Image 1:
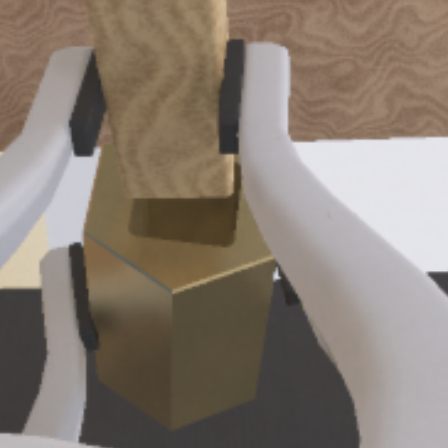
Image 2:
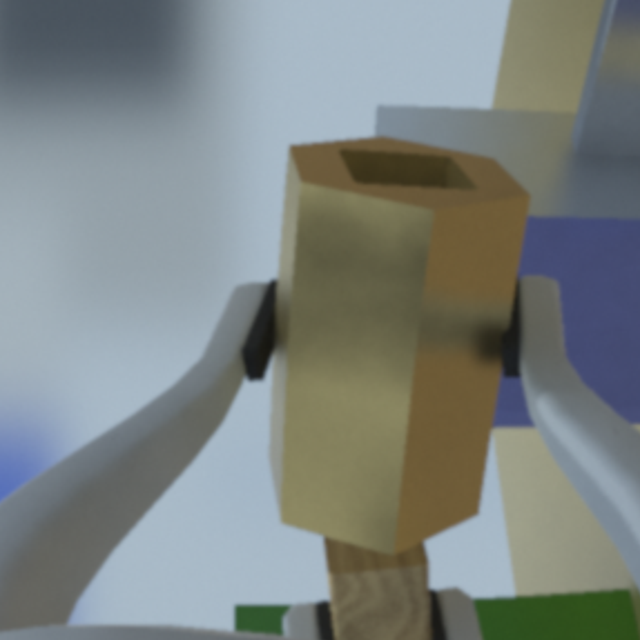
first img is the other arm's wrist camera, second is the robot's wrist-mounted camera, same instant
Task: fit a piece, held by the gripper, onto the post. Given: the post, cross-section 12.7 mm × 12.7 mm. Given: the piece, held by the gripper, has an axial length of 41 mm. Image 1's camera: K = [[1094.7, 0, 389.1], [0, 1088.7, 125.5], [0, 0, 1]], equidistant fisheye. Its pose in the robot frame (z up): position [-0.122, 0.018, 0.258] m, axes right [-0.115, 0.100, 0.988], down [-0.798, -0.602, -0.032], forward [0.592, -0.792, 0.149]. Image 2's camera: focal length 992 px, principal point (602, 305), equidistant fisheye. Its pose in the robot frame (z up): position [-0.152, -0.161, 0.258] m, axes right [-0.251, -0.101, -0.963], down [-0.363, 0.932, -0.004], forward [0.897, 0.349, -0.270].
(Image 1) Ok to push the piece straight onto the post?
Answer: No. Swing the piece's tail end 6 deg to the right and 4 deg toward the viewer, pivoting on its leading end. Roll it 4 deg clockwise, as seen from its tail end. Then guide it straight on.

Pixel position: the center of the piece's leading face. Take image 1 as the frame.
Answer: (186, 198)

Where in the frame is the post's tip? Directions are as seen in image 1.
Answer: (181, 156)

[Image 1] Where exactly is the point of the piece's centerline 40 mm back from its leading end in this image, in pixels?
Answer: (181, 348)

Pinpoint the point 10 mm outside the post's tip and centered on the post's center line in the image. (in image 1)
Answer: (189, 208)

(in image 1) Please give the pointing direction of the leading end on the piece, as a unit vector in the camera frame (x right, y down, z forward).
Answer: [0.17, -0.63, -0.75]

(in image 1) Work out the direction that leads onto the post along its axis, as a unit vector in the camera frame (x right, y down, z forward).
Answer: [0.04, -0.68, -0.73]

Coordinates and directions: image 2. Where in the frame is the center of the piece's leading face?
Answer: (370, 488)

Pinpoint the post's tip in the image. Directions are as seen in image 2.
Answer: (372, 537)

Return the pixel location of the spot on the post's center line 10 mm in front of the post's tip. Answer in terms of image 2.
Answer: (369, 475)

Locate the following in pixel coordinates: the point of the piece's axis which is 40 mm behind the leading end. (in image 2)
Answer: (404, 174)

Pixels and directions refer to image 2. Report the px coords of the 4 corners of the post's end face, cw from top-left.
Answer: (320, 510), (414, 502), (429, 564), (327, 575)

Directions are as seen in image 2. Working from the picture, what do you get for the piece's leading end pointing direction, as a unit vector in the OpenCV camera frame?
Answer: [-0.19, 0.91, 0.36]

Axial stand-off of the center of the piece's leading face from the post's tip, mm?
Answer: 7.9 mm

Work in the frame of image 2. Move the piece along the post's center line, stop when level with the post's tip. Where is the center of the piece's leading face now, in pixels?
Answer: (373, 537)

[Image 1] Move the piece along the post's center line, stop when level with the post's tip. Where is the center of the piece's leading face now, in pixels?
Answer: (180, 156)
